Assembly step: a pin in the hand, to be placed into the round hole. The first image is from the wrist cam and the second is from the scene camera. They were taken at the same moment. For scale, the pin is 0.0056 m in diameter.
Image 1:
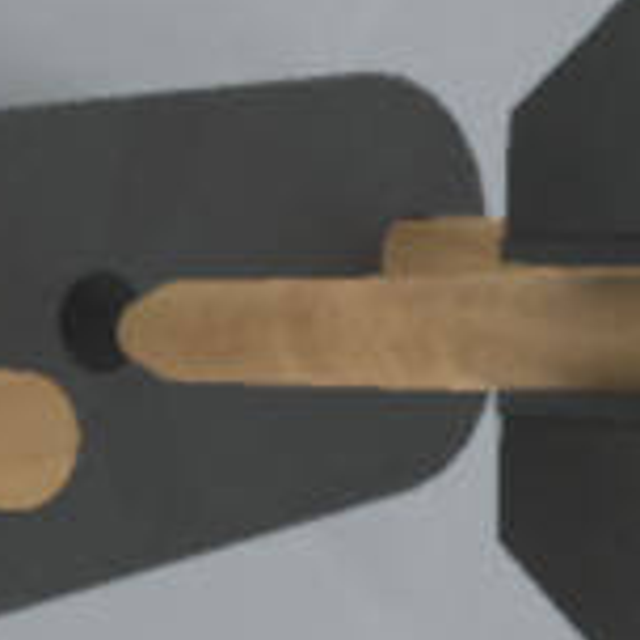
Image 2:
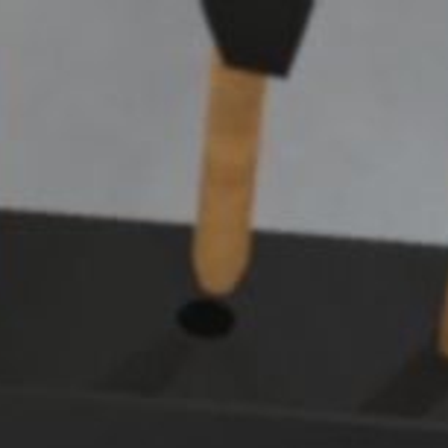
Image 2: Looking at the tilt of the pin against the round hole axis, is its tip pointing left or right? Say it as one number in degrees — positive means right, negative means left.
1
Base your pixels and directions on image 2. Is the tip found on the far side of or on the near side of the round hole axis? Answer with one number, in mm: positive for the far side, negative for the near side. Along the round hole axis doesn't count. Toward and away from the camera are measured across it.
0
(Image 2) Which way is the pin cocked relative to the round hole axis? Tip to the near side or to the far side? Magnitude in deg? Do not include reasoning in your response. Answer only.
Far side, 1°
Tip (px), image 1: (141, 331)
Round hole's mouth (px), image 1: (101, 322)
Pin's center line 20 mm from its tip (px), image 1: (381, 332)
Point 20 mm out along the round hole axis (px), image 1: (325, 329)
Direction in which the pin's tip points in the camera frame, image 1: [-0.70, 0.00, 0.72]
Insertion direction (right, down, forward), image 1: [-0.69, -0.02, 0.73]
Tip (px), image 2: (217, 282)
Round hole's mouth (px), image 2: (206, 318)
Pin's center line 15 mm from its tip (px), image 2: (229, 168)
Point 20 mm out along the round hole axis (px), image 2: (223, 167)
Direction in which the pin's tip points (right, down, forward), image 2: [0.00, 0.62, 0.79]
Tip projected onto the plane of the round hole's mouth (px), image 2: (213, 317)
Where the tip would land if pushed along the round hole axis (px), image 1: (92, 329)
